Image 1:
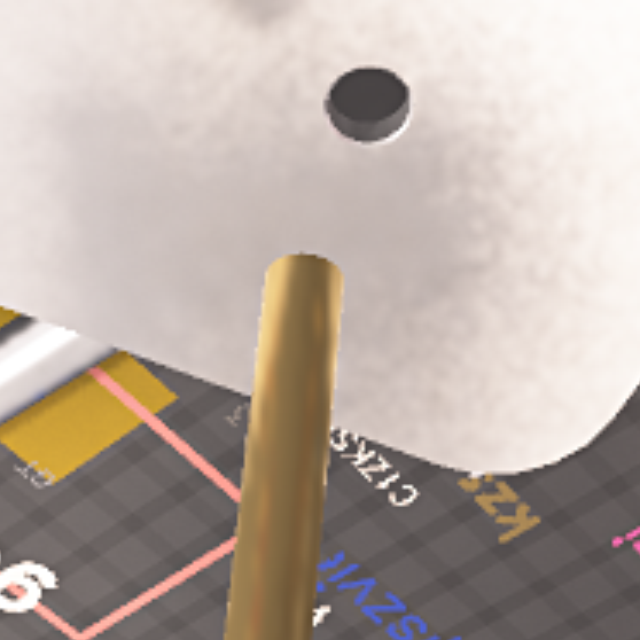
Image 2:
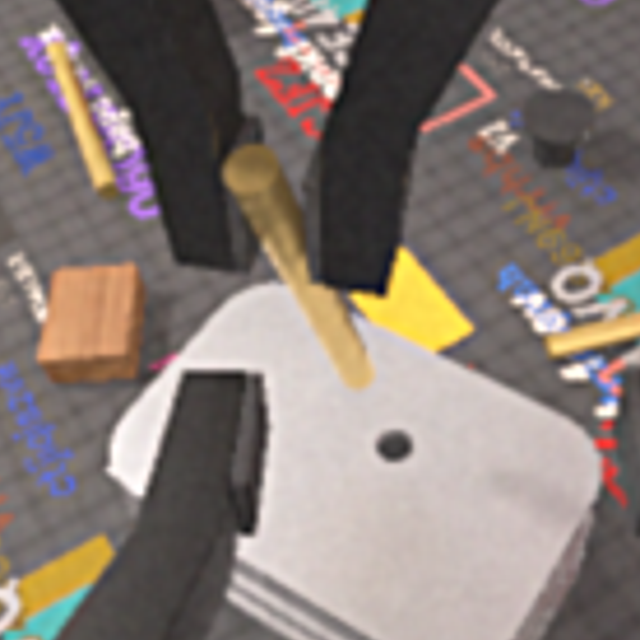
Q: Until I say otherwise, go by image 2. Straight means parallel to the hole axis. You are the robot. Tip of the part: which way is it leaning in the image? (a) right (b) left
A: a
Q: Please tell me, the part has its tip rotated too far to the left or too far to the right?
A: Too far to the right.
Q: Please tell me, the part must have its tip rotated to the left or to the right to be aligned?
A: To the left.
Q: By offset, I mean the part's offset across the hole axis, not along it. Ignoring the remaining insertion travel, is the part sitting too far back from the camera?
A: Yes.
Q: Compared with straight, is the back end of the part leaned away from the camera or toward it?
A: Toward the camera
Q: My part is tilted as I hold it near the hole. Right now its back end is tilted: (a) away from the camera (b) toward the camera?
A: b
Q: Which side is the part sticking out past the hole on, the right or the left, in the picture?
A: left
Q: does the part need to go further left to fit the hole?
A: no
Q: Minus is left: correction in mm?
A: 5.9 mm
